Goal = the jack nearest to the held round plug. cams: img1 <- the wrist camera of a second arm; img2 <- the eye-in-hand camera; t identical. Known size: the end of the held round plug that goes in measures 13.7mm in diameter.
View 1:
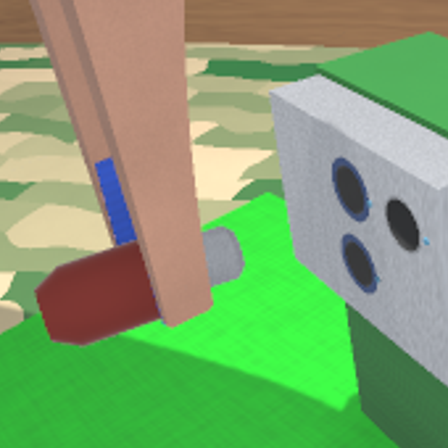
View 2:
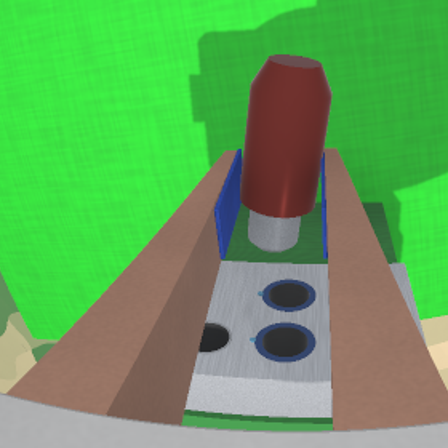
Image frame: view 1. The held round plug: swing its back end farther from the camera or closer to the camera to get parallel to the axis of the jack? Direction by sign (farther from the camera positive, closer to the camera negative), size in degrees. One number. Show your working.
If it were straight, the held round plug would be seen about 73° from end-on
It's seen about 79° from end-on
Its back end leans 79 - 73 = 6° farther from the camera, so its tip points closer to the camera
=> -6

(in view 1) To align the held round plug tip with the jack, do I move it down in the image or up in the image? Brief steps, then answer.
Tip at [237, 249], jack at [350, 189]
Gap along the axis ≈ 36.1 mm
Pushed straight in, it lands at [357, 199]
Its miss has a component of 11.7 px down in the image
Scale that way ≈ 3.72 px/mm
Offset = 11.7 / 3.72 = 3.1 mm
=> up

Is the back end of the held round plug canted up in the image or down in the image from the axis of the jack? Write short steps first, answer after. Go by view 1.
Tip at [237, 249]
50 mm back along its center line: [48, 313]
If it were straight, that would be at [53, 327]
The difference has a component of 14.9 px up in the image
At about 4.27 px/mm, that's 14.9 / 4.27 = 3.5 mm
Its back end leans asin(3.5 / 50) = 4° that way, so its tip points down in the image
=> up

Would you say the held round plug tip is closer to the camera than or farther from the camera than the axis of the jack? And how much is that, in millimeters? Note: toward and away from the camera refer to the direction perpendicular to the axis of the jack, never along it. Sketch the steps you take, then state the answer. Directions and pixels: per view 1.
View 1: tip at [237, 249], jack at [350, 189]
View 2: tip at [271, 242], jack at [285, 341]
Let g be the gap along the axis, d the offset away from view 1's camera, and s the offset downward in view 1
s ≈ 3.1 mm
In view 1 it looks 31.8 mm out along the axis: 0.9 g + 0.43 d = 31.8
In view 2 it looks -3.2 mm across the axis (right is positive): 0.88 d - 0.48 s = -3.2
Solving: g = 36.3 mm, d = -1.9 mm
=> closer, 1.9 mm
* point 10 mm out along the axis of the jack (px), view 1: [318, 202]
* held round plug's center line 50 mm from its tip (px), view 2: [294, 66]
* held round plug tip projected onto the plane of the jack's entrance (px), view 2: [274, 337]
